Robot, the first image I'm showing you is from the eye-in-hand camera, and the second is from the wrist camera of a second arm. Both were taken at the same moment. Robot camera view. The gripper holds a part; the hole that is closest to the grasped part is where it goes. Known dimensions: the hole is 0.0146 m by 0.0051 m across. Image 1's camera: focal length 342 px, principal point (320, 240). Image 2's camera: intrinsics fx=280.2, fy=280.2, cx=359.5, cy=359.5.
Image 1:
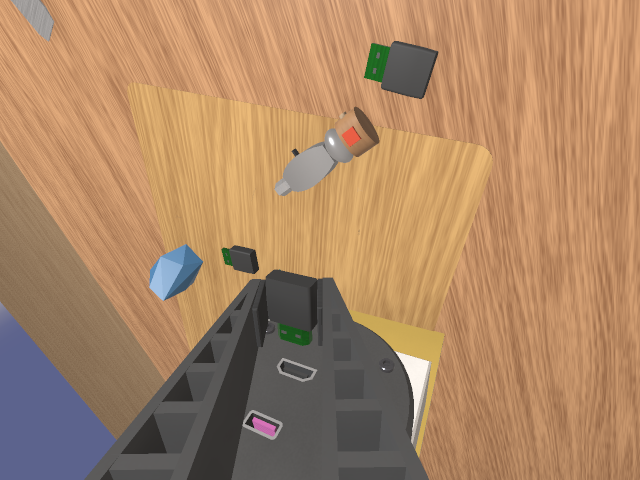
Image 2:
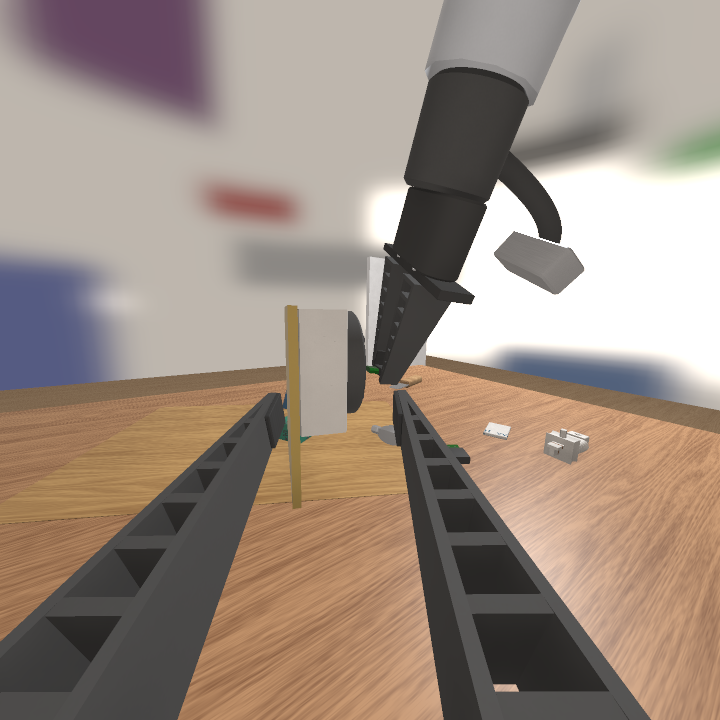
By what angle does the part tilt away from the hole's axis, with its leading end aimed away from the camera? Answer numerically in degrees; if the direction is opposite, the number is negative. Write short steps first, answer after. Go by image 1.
If it were straight, the part would be seen about 44° from end-on
It's seen about 50° from end-on
Its rear end leans 50 - 44 = 6° away from the camera, so its leading end points towards the camera
Answer: -6
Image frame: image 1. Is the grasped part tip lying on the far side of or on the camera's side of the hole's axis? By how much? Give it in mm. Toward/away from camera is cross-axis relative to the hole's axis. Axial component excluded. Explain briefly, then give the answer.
Image 1: leading end at (294, 339), hole at (295, 370)
Image 2: leading end at (367, 369), hole at (350, 367)
Let g be the gap along the axis, d the offset away from image 1's camera, and s the offset to the right in image 1
s ≈ 1.4 mm
In image 1 it looks 11.5 mm out along the axis: 0.63 g + 0.78 d - 0.01 s = 11.5
In image 2 it looks 15.6 mm out along the axis: 0.97 g - 0.18 d + 0.16 s = 15.6
Solving: g = 16.2 mm, d = 1.7 mm
Answer: 1.7 mm to the far side
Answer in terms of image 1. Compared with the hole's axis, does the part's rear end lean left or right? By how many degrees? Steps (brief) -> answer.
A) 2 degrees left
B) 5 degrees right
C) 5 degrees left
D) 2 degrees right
Leading end at (294, 339)
20 mm back along its center line: (292, 296)
If it were straight, that would be at (288, 300)
The difference has a component of 4.6 px right
At about 2.72 px/mm, that's 4.6 / 2.72 = 1.7 mm
Its rear end leans asin(1.7 / 20) = 5° that way, so its leading end points left
Answer: B
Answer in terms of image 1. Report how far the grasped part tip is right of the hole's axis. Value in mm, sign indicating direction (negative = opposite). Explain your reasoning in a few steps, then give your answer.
Leading end at (294, 339), hole at (295, 370)
Gap along the axis ≈ 16.1 mm
Pushed straight in, it lands at (298, 366)
Its miss has a component of 3.4 px right
Scale that way ≈ 2.41 px/mm
Offset = 3.4 / 2.41 = 1.4 mm
Answer: 1.4
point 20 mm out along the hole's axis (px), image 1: (289, 336)
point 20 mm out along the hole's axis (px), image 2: (371, 366)
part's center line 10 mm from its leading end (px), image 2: (377, 370)
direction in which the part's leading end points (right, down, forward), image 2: [-0.95, -0.11, -0.29]
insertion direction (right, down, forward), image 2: [-0.96, 0.03, -0.27]
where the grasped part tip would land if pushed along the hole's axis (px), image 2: (350, 369)
